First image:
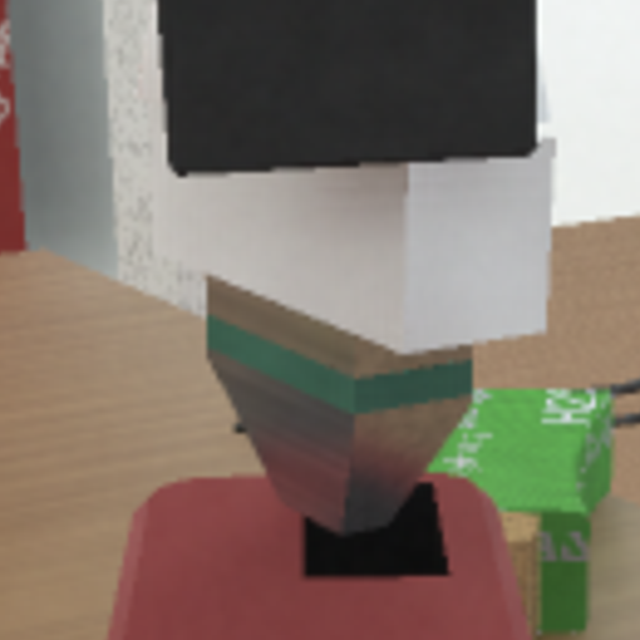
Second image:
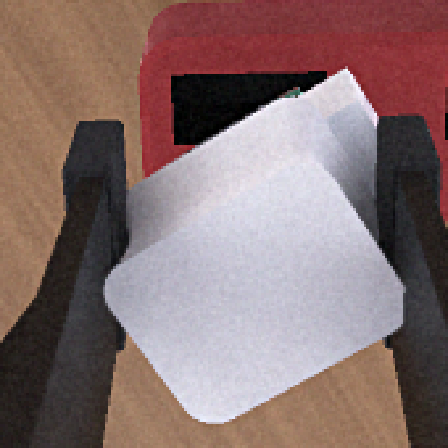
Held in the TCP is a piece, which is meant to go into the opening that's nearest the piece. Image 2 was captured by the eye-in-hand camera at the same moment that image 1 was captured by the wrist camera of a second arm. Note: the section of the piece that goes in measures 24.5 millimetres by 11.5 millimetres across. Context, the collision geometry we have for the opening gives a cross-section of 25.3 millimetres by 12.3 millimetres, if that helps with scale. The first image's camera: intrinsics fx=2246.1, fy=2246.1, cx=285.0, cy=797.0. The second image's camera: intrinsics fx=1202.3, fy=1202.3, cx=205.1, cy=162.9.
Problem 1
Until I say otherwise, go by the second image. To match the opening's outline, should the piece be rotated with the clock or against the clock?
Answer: with
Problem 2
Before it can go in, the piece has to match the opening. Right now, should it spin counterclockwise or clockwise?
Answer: clockwise
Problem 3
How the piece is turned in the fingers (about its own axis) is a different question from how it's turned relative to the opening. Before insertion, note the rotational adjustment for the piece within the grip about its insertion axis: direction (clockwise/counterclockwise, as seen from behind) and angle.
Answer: Clockwise, 31.0°
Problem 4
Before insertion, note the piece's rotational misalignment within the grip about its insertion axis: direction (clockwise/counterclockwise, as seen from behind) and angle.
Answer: Counterclockwise, 31.0°
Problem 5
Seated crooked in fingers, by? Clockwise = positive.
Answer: -31.0°
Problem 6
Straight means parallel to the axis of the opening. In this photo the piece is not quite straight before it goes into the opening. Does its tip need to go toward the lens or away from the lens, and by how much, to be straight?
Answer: Toward the lens, 1.6°
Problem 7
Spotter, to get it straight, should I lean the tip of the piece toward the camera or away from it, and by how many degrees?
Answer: Toward the camera, 1.6°
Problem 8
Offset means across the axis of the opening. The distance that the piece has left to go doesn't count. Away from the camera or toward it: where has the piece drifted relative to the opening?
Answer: Away from it
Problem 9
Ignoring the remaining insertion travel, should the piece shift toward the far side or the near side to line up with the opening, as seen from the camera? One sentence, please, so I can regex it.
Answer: It should shift toward the near side.
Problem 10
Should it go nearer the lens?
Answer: Yes
